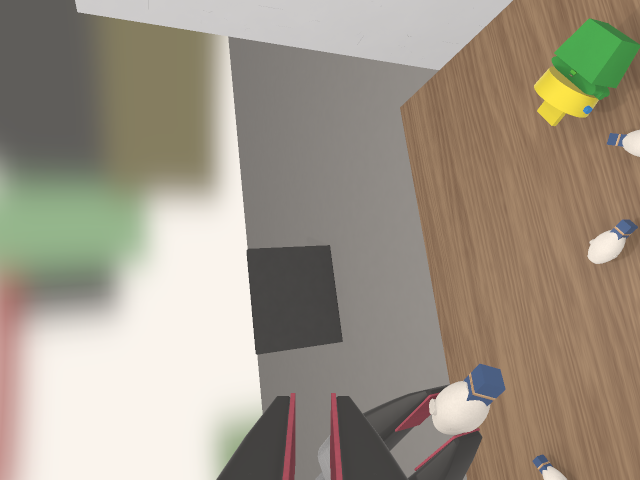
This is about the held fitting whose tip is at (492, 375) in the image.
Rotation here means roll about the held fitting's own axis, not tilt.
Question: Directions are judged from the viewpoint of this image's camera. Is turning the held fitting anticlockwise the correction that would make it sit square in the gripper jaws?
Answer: yes
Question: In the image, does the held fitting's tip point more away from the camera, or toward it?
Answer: toward
